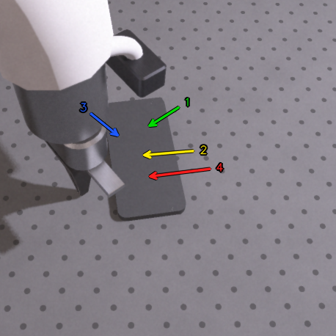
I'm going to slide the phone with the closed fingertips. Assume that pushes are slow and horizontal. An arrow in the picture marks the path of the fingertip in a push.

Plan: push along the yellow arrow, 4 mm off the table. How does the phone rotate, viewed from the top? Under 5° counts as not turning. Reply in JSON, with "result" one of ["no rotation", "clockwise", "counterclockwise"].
{"result": "no rotation"}
